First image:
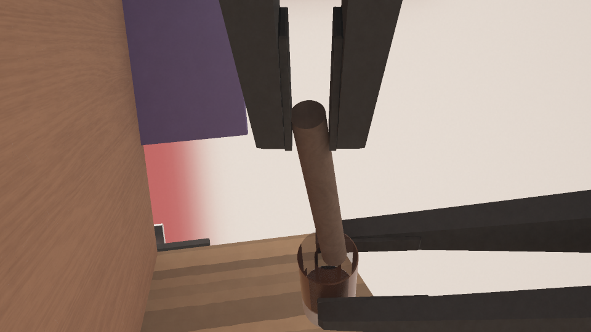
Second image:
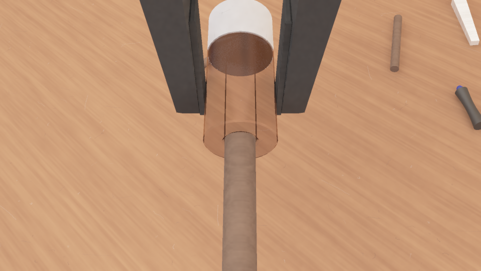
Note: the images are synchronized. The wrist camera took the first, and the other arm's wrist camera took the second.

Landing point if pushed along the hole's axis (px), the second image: [240, 137]
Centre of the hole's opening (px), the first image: [327, 255]
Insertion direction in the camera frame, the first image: [0.05, 0.54, 0.84]
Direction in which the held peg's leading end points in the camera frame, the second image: [0.00, -0.88, 0.47]
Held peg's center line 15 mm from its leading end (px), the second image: [239, 197]
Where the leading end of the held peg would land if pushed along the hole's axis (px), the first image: [334, 255]
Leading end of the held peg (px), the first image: [334, 254]

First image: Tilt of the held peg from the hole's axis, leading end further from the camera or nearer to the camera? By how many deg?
0 degrees

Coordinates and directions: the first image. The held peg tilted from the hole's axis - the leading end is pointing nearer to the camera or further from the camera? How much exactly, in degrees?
0 degrees

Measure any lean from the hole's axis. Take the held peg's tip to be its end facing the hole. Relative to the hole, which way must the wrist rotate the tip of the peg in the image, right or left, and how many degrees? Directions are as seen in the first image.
Left, 5 degrees

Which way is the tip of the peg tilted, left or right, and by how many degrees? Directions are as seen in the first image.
Right, 5 degrees
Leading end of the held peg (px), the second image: [240, 139]
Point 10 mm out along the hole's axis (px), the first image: [327, 241]
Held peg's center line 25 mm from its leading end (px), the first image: [326, 215]
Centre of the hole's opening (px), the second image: [240, 142]
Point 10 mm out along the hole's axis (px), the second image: [240, 178]
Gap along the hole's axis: 0 mm
